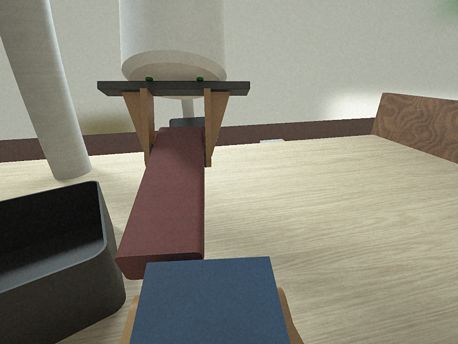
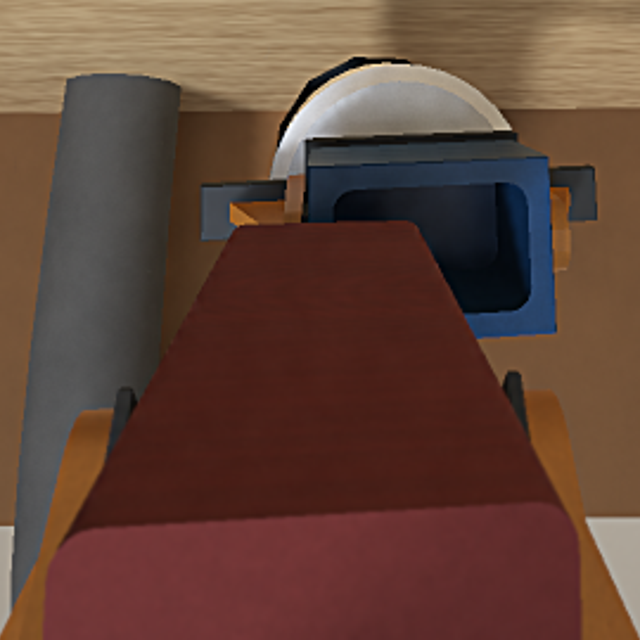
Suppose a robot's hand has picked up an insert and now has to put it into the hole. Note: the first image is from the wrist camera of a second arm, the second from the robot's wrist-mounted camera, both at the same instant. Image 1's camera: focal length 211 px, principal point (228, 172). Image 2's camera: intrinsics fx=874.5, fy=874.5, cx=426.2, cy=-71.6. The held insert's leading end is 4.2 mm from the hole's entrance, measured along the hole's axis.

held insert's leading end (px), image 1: (162, 266)
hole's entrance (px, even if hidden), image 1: (210, 277)
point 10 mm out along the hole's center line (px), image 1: (209, 256)
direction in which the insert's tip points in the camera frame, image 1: [0.08, 0.65, -0.76]
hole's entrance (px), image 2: (432, 250)
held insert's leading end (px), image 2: (325, 282)
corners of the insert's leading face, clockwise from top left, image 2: (229, 224), (420, 220), (420, 339), (226, 346)
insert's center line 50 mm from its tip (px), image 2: (324, 378)
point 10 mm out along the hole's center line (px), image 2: (439, 262)
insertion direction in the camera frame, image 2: [-0.11, 0.15, 0.98]
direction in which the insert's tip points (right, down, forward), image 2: [-0.11, 0.15, 0.98]
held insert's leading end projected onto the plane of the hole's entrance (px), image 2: (325, 276)
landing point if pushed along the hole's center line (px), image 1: (161, 276)
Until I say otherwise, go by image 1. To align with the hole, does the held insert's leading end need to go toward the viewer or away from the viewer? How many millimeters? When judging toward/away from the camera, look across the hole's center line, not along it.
away, 1.5 mm
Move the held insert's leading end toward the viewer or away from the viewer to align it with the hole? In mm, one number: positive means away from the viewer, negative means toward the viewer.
1.5
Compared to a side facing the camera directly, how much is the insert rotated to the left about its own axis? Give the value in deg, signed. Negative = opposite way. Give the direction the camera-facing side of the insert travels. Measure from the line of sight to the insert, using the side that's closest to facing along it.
14
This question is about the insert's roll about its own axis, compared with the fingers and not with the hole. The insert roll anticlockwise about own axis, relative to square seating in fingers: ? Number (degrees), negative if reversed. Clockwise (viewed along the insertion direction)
0
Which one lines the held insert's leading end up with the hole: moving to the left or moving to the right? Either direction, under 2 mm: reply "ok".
right
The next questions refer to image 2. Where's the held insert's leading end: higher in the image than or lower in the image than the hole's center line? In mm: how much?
lower, 4.3 mm
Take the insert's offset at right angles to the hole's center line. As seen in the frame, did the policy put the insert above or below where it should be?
Below
